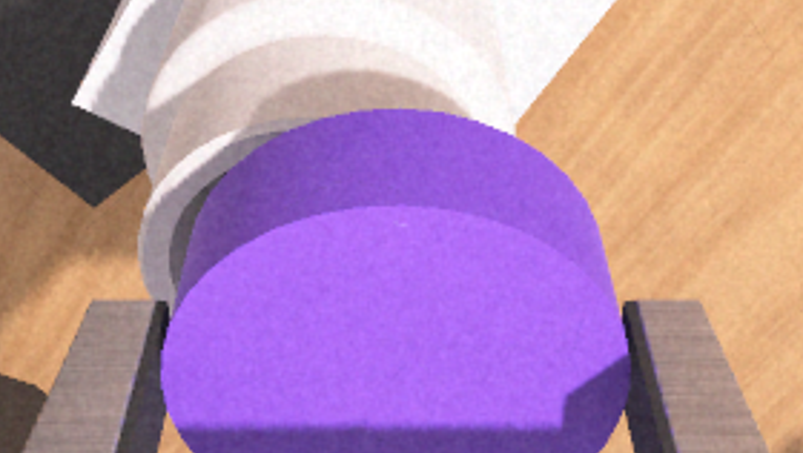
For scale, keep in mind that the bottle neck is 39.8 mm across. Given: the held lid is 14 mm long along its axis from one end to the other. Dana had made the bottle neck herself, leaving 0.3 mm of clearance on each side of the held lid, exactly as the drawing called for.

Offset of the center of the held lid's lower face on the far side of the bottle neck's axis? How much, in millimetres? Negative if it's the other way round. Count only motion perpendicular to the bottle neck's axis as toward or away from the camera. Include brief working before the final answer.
Leading end at (395, 275), bottle neck at (317, 269)
Gap along the axis ≈ 4.6 mm
Pushed straight on, it lands at (395, 244)
Its miss has a component of 28.7 px closer to the camera
Scale that way ≈ 6.93 px/mm
Offset = 28.7 / 6.93 = 4.1 mm
Answer: -4.1
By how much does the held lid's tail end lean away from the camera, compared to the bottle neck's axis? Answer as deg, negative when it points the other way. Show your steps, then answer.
If it were straight, the held lid would be seen about 45° from end-on
It's seen about 45° from end-on
Its tail end leans 45 - 45 = 0°
Answer: 0
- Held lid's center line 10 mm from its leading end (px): (395, 354)
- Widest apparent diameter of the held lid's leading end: 415 px
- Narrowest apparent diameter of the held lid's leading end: 308 px
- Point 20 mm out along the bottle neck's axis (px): (301, 428)
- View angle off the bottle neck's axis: 45°
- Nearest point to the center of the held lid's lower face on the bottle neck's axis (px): (313, 301)
